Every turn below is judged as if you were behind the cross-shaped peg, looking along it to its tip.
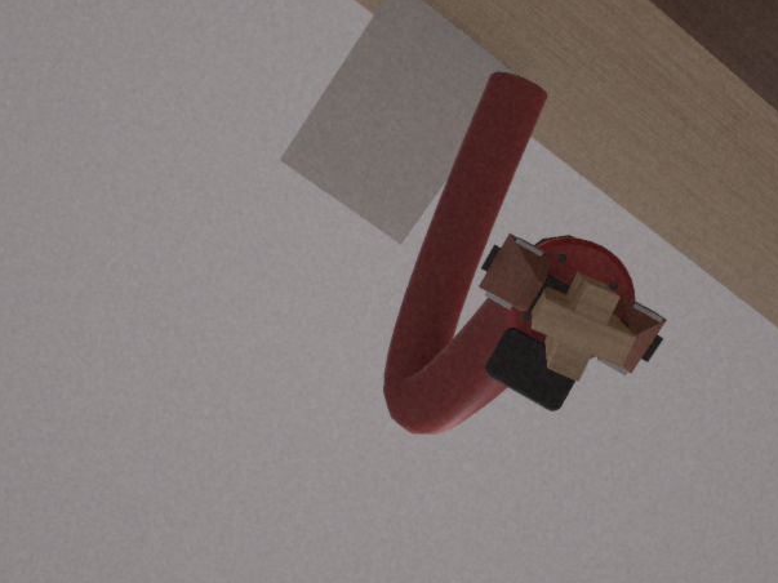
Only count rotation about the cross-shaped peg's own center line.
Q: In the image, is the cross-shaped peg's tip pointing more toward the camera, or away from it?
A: Toward
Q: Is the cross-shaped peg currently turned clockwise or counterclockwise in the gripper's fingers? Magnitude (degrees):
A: Clockwise, 6°
